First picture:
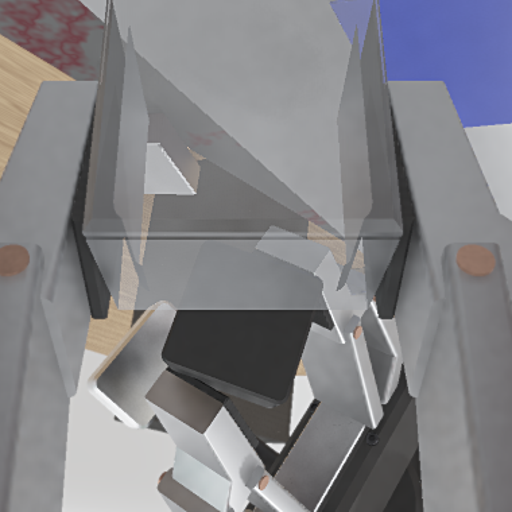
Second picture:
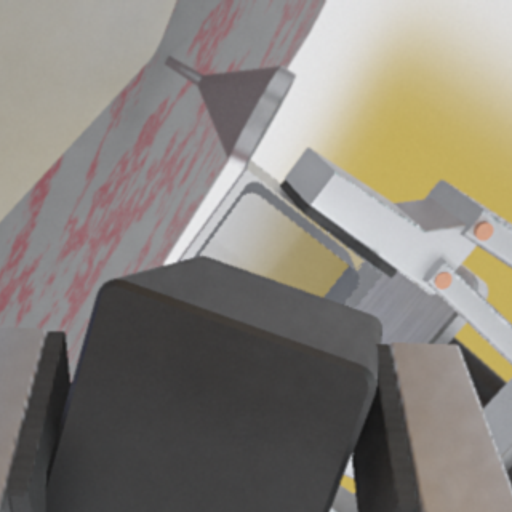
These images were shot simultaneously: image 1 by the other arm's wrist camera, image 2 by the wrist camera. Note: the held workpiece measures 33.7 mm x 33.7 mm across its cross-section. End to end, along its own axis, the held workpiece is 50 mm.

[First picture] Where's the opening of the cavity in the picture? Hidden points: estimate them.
(242, 196)
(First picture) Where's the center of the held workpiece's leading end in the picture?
(243, 318)
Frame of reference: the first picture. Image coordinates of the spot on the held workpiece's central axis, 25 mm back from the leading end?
(242, 330)
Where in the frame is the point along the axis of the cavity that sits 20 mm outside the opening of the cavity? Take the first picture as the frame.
(242, 240)
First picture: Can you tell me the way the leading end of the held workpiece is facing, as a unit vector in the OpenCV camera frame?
[0.01, -0.33, -0.94]
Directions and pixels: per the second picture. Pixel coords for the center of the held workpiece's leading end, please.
(256, 380)
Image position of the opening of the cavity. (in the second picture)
(263, 291)
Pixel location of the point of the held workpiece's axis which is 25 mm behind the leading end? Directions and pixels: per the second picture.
(231, 412)
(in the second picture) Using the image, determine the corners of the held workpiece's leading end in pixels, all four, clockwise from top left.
(196, 257), (380, 322), (314, 498), (141, 434)
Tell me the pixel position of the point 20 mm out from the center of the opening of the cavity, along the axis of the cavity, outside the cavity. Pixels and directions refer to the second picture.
(261, 309)
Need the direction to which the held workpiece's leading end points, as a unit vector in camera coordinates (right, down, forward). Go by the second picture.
[0.16, -0.24, 0.96]
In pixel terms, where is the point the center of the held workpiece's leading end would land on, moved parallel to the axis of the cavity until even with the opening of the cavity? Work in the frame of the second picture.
(263, 292)
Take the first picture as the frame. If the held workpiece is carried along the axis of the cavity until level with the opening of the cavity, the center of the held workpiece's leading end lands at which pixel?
(244, 197)
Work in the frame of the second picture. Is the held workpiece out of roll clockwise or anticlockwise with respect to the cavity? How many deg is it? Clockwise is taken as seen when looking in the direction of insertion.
19.1° anticlockwise
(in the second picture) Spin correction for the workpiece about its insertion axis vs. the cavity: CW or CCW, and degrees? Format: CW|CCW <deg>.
CW 19.1
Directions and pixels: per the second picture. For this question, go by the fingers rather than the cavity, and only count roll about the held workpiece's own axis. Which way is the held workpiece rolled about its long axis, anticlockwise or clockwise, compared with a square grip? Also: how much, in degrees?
16.0° clockwise
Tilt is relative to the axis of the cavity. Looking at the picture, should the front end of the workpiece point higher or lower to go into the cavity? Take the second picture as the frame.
higher
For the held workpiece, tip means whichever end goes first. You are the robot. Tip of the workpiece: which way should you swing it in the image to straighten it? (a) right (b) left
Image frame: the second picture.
b
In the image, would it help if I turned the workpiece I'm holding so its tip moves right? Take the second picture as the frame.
No
